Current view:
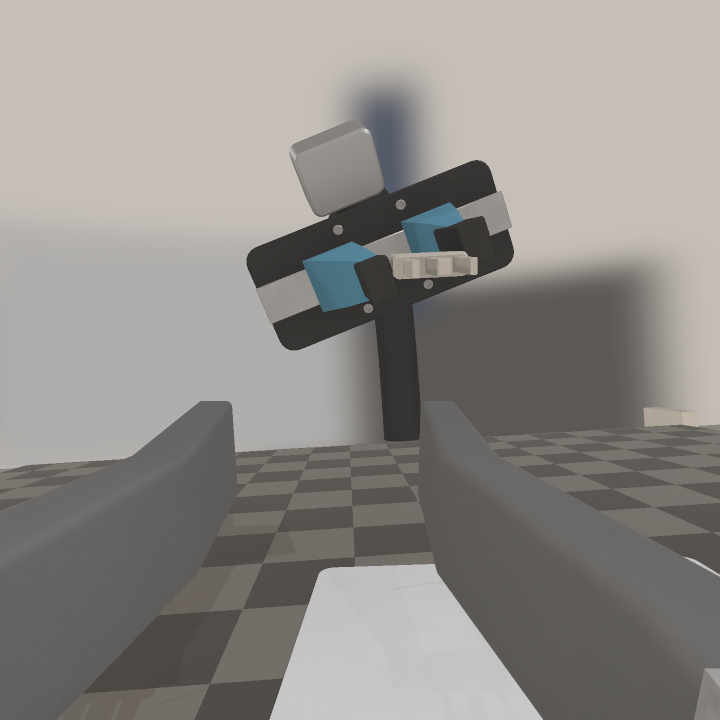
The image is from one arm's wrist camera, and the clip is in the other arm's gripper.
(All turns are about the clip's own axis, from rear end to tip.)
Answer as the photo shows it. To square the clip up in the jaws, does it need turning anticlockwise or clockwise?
anticlockwise
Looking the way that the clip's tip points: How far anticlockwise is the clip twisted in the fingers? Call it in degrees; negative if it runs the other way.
18
